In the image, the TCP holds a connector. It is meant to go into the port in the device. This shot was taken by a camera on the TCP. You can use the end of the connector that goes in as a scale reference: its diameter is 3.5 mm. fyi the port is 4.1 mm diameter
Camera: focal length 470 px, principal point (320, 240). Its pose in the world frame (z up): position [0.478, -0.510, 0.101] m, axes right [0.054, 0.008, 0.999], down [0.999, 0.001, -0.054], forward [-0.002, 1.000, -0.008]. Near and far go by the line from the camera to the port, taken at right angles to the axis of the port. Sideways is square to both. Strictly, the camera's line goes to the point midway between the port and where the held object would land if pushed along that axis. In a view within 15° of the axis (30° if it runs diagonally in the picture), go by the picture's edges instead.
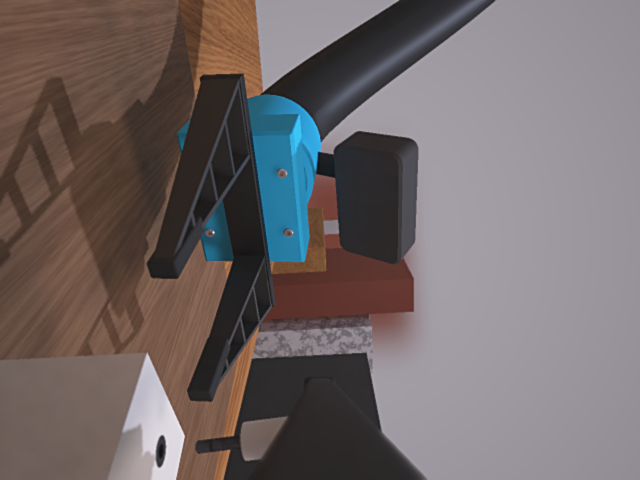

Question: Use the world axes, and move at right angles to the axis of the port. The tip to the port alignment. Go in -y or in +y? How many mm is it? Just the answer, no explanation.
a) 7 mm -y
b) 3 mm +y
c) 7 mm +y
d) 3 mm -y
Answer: b
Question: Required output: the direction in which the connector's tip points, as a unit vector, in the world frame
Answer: [0.09, 0.05, -0.99]
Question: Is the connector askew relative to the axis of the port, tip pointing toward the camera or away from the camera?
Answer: Away
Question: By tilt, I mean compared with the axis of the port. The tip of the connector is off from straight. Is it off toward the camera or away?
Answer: away
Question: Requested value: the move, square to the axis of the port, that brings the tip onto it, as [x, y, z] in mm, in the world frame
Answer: [1.8, 2.8, 0.0]
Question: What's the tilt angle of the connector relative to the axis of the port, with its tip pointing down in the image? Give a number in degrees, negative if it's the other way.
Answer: +4
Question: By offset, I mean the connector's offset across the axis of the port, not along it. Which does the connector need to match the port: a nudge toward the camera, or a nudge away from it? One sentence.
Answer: It needs a nudge away from the camera.
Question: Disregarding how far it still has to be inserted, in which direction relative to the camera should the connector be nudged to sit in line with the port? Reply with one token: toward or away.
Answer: away
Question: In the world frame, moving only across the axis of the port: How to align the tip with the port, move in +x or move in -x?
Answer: +x
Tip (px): (196, 447)
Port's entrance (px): (160, 451)
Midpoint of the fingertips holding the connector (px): (319, 422)
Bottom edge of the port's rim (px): (160, 459)
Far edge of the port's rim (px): (163, 451)
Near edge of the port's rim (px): (158, 451)
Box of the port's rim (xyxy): [158, 443, 163, 459]
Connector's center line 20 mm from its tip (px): (266, 438)
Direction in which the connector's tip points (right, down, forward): [-0.99, 0.15, 0.05]
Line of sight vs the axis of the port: 71 degrees
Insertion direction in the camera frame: [-1.00, 0.05, 0.01]
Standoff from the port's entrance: 11 mm
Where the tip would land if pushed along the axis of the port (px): (157, 449)
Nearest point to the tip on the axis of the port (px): (199, 449)
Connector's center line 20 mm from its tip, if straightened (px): (267, 443)
